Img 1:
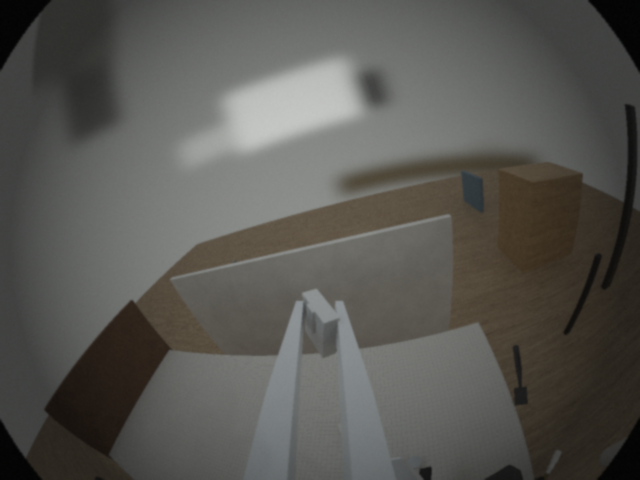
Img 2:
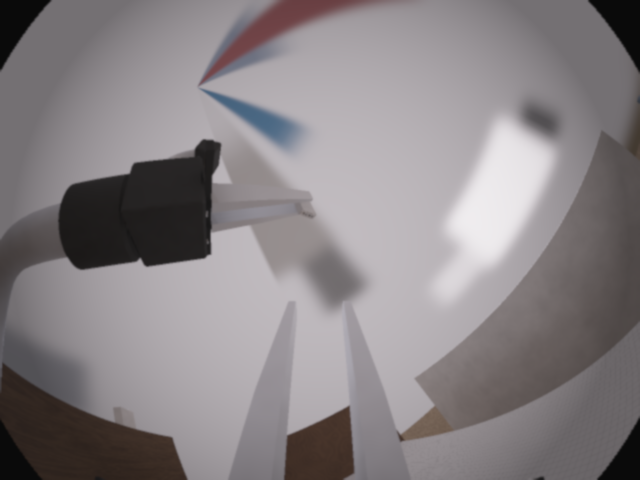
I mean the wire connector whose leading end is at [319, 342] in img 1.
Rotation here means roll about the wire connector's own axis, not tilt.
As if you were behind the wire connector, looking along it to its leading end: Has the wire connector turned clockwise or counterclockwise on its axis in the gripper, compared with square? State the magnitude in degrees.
Counterclockwise, 26 degrees
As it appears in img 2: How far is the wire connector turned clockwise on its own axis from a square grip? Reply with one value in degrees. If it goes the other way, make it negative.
26
